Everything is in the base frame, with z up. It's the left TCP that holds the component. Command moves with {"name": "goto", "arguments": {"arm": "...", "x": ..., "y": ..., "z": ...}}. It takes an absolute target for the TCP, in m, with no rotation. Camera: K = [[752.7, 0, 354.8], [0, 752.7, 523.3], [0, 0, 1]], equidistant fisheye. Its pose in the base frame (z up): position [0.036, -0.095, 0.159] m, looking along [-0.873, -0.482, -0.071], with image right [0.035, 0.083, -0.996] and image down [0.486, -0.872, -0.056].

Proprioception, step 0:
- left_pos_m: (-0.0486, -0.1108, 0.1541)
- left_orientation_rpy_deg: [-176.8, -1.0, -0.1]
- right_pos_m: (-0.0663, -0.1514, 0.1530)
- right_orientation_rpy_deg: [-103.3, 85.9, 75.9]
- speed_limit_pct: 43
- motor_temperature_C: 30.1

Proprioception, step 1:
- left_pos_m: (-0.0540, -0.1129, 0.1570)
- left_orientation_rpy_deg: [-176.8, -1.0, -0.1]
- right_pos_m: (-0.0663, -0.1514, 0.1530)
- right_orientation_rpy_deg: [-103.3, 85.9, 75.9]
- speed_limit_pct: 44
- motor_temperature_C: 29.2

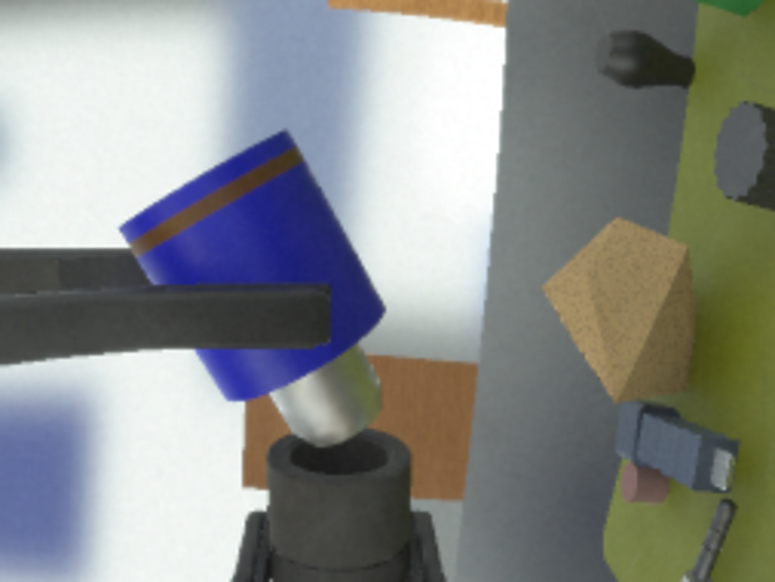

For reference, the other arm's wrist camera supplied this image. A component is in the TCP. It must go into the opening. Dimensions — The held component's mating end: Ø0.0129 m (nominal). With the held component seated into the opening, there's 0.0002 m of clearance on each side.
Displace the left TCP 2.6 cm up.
{"name": "goto", "arguments": {"arm": "left", "x": -0.0540, "y": -0.1129, "z": 0.1830}}
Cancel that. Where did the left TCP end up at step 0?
(-0.0486, -0.1108, 0.1541)
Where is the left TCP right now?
(-0.0540, -0.1129, 0.1570)
